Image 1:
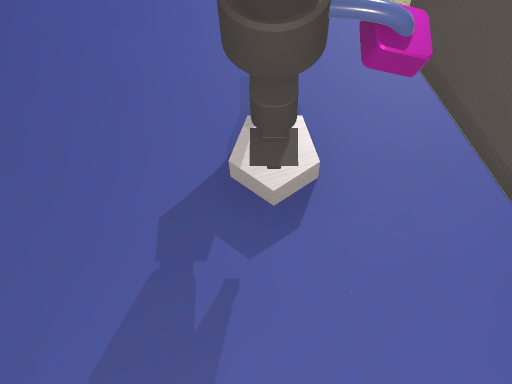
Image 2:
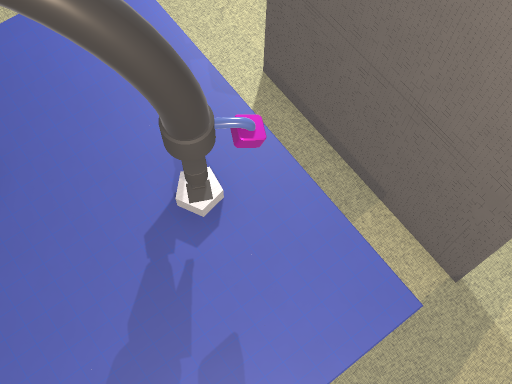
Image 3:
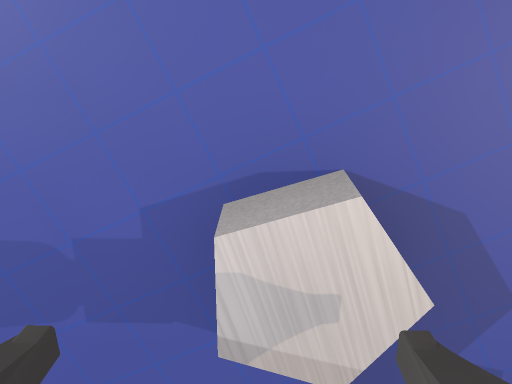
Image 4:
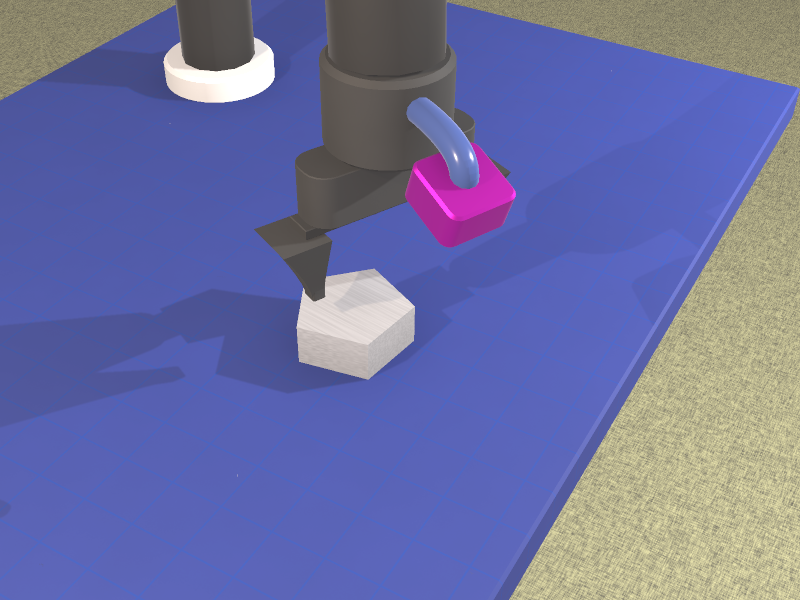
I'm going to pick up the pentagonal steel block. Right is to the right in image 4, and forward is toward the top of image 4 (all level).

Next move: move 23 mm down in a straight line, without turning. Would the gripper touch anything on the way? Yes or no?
Yes
